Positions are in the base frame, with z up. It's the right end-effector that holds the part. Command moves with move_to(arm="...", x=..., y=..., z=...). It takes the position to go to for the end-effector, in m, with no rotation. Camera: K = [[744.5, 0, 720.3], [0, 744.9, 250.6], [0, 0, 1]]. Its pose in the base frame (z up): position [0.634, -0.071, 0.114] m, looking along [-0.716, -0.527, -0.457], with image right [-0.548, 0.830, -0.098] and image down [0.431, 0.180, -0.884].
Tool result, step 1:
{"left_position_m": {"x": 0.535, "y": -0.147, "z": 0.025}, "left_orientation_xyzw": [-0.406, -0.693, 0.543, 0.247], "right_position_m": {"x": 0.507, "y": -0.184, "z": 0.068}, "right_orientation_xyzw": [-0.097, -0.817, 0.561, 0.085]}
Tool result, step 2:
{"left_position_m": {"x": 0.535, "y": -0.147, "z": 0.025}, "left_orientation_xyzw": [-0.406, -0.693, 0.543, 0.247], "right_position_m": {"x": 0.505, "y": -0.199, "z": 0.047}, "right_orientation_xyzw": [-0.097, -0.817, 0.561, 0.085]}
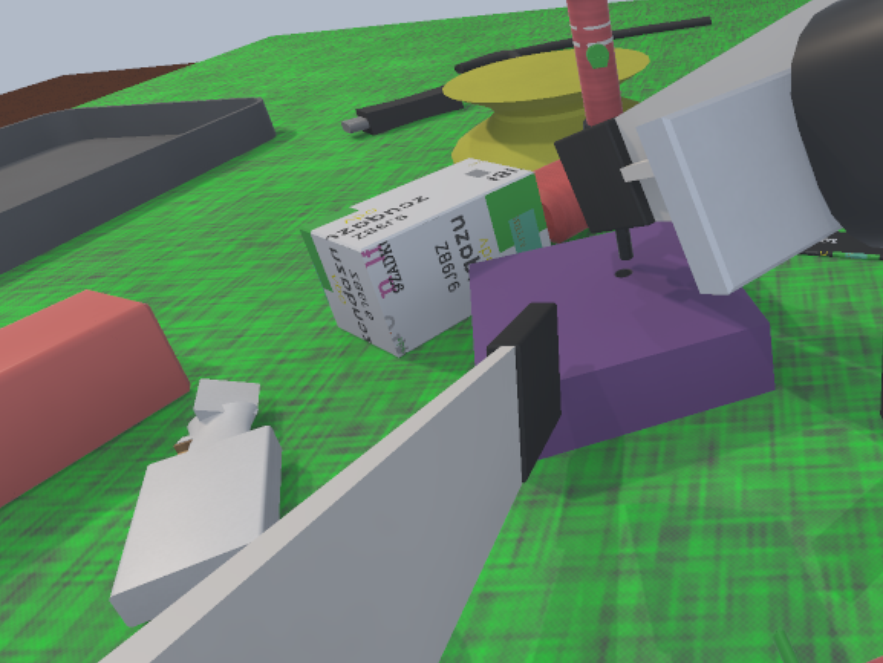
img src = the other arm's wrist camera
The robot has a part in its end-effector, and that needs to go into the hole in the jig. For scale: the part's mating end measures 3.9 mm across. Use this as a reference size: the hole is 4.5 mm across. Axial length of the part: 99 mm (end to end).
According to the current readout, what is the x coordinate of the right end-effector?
0.505
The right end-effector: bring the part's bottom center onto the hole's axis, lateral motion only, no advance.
move_to(arm="right", x=0.509, y=-0.198, z=0.047)
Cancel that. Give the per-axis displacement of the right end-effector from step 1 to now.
{"x": -0.002, "y": -0.015, "z": -0.021}
